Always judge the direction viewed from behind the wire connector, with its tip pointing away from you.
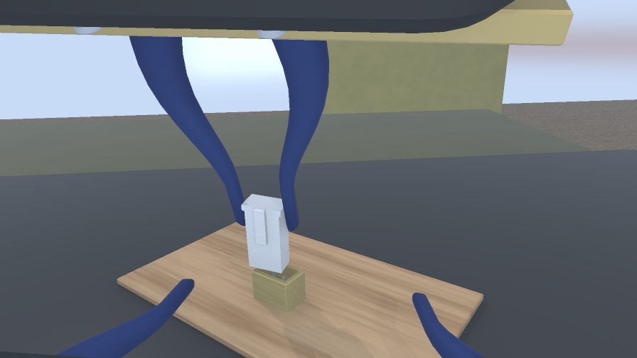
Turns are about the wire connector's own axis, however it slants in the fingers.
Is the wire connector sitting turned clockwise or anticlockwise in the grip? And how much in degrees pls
7.5 deg clockwise
